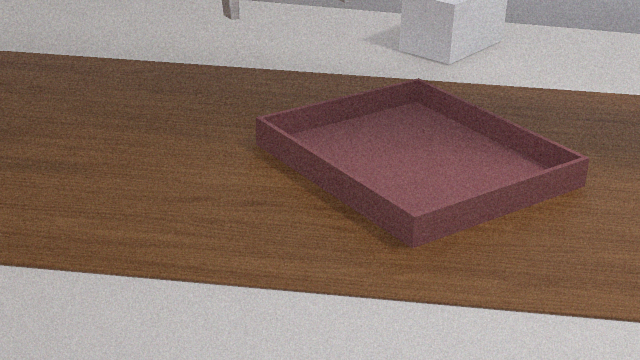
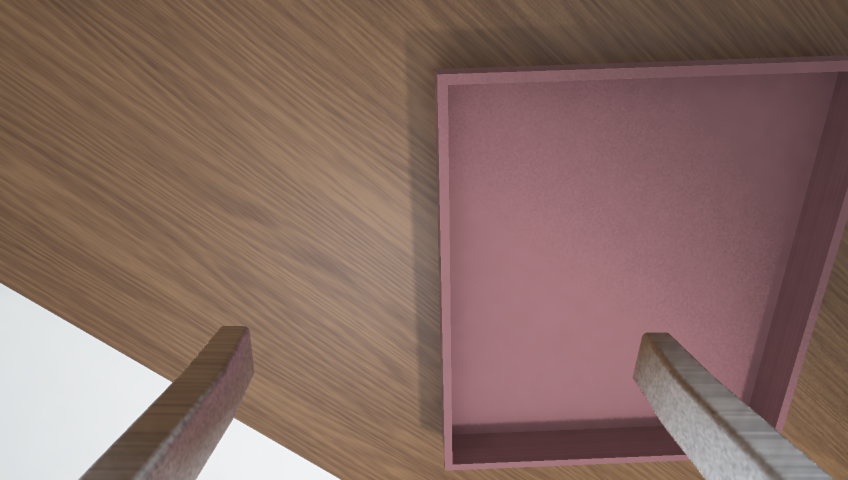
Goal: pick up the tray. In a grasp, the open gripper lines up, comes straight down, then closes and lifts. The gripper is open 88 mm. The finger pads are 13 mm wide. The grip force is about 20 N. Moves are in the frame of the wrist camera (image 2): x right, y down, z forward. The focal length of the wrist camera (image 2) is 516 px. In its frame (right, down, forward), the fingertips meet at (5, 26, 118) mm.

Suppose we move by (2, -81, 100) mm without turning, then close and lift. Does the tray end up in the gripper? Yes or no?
Yes

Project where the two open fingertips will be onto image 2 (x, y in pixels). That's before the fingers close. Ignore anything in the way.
(336, 106) and (544, 113)

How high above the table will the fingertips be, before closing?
7 mm

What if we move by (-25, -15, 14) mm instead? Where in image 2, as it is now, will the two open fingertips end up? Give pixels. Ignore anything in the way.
(169, 281) and (516, 287)

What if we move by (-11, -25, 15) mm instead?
(227, 241) and (569, 248)
